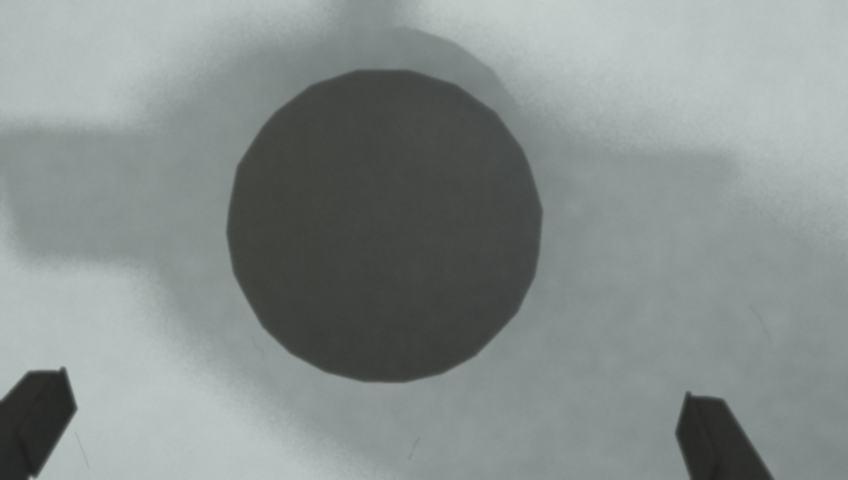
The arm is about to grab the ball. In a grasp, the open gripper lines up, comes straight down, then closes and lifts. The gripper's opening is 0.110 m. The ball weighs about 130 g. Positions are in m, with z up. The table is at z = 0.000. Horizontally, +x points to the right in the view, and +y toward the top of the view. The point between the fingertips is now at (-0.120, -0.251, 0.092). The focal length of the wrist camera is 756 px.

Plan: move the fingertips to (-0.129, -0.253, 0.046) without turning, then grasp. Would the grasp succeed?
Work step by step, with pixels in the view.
Open fingertips: (121, 259) and (591, 276)
Their height above the table: 0.046 m
Way in: clear.
The fingers overlap it by 0.028 m from their tips.
Width at the pads: 0.070 m
Once gripped, the pads press on it about 10° from head-on.
Weight: about 130 g
Center of mass: (386, 226), 0.006 m horizontally from the middle of where it's gripped
The pads can hold that.
Answer: Yes

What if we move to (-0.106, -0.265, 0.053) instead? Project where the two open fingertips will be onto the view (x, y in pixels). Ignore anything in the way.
(217, 321) and (686, 339)

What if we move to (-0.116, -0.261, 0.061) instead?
(160, 326) and (653, 345)

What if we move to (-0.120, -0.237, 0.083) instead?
(74, 296) and (680, 319)

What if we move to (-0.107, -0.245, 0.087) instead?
(150, 347) and (752, 371)

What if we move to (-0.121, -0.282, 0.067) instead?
(147, 412) and (624, 431)

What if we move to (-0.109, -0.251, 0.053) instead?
(194, 270) and (685, 288)
